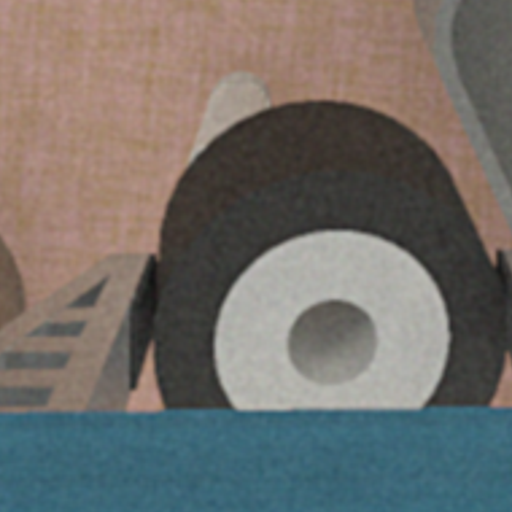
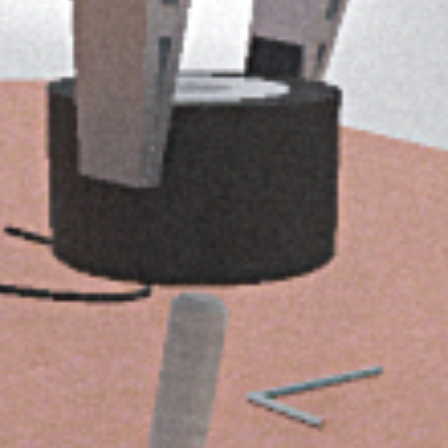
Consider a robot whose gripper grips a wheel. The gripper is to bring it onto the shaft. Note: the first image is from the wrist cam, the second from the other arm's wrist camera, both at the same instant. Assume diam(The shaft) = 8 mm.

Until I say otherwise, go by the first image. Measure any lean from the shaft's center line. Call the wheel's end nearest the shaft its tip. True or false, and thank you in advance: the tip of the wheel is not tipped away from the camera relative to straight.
True
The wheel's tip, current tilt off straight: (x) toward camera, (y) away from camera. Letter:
x
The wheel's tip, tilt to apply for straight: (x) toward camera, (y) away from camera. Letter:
y
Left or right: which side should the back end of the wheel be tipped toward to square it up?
Left
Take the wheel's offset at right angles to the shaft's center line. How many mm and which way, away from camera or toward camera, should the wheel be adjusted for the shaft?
5.7 mm away from the camera.
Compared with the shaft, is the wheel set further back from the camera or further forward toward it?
Further forward
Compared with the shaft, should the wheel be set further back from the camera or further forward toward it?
Further back
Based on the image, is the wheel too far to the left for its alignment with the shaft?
No
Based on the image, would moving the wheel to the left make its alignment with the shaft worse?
No
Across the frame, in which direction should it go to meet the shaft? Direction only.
left
